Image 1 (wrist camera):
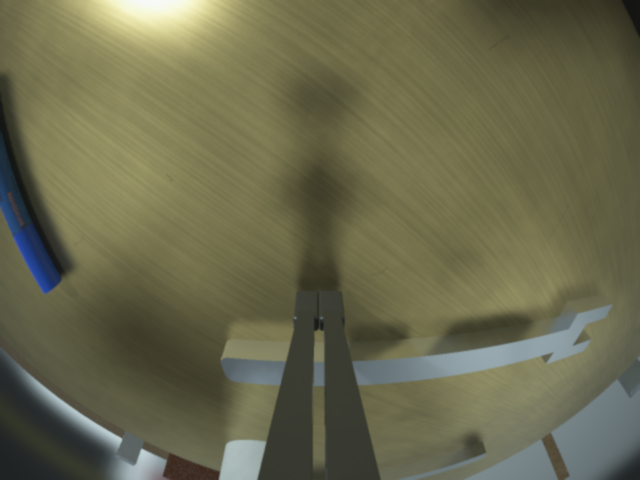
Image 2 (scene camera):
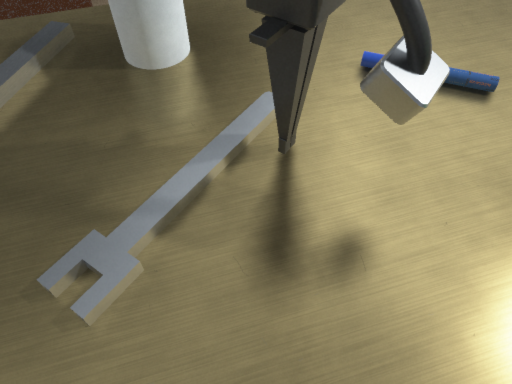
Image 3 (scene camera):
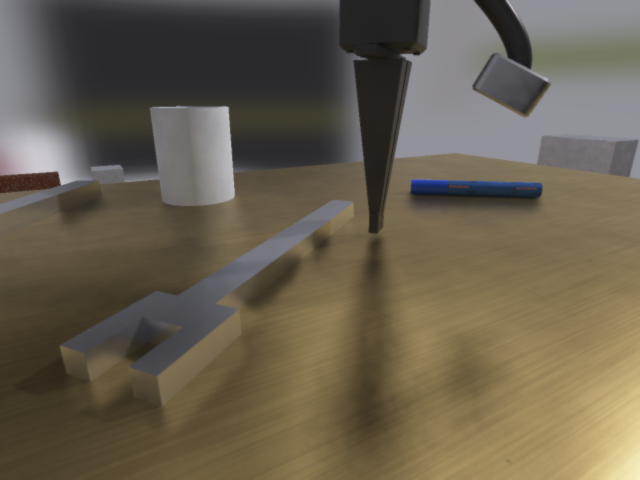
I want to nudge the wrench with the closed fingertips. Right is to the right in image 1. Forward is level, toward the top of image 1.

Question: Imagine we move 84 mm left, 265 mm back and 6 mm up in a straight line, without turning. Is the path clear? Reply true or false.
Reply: false
